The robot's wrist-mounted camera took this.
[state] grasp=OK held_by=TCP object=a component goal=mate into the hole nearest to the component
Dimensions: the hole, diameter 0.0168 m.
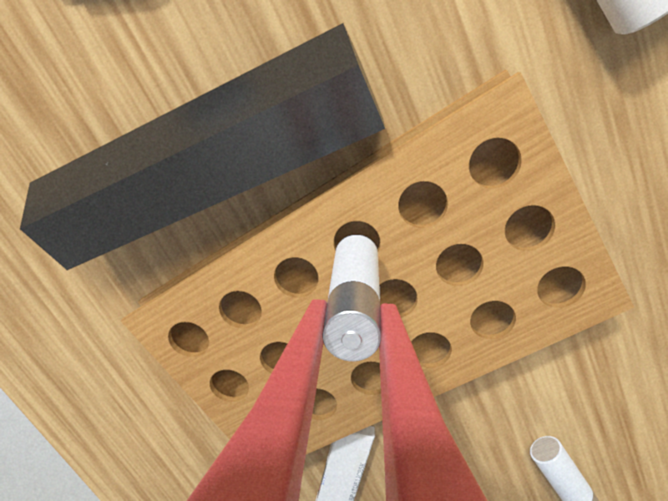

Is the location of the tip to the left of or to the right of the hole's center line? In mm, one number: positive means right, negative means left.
0.2
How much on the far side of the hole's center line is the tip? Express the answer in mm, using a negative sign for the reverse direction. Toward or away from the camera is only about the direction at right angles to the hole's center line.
0.2
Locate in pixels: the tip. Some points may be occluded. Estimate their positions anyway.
(356, 254)
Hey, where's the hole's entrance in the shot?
(356, 242)
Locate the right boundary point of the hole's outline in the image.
(380, 244)
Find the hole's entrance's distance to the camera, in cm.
17.0 cm
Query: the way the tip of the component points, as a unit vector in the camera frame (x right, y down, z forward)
[0.07, -0.39, 0.92]
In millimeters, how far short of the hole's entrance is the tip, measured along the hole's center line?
9.9 mm
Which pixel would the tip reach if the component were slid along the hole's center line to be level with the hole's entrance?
(357, 243)
